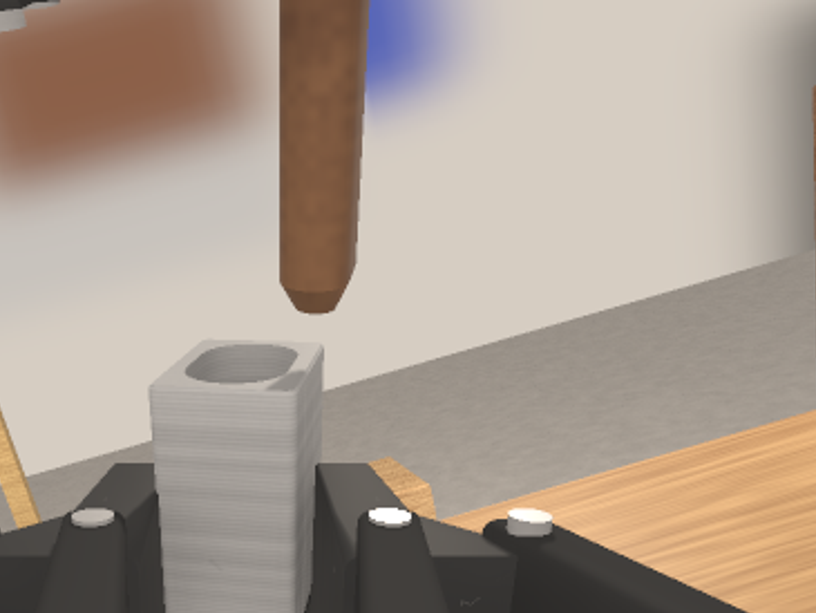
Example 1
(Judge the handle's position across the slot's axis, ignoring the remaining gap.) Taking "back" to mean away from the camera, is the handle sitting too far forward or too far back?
too far back
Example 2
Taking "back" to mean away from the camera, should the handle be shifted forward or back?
forward
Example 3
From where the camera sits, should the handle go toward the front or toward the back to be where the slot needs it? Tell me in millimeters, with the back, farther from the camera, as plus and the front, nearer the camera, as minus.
-5.2 mm
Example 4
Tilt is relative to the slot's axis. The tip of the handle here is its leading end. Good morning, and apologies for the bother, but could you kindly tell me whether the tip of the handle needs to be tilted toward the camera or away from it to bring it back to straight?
Toward
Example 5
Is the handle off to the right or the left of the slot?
It's off to the right.
